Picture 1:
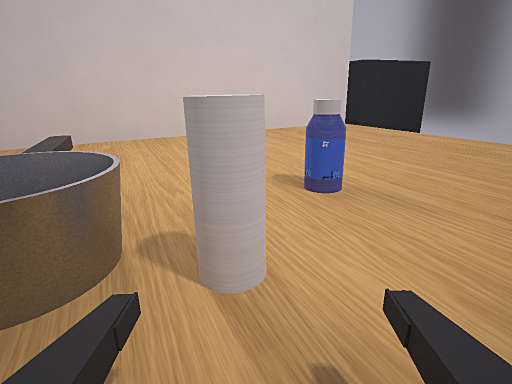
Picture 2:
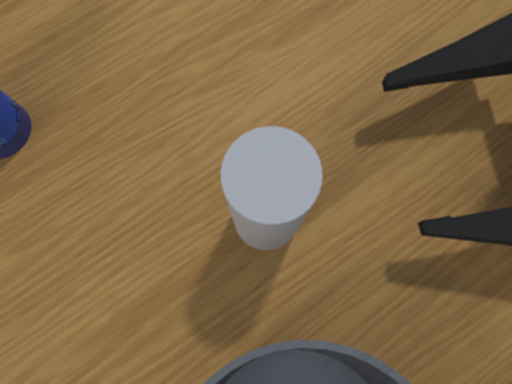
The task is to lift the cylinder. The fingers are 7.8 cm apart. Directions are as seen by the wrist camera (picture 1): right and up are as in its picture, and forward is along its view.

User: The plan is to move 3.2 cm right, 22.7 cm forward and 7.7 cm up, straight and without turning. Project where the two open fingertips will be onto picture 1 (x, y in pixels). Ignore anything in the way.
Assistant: (251, 153) and (324, 151)

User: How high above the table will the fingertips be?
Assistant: 4.1 cm

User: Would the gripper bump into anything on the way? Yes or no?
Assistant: Yes

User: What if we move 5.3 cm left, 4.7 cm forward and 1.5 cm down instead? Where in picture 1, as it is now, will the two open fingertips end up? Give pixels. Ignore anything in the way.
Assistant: (66, 298) and (229, 296)

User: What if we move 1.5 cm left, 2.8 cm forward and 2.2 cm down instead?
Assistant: (128, 332) and (317, 329)
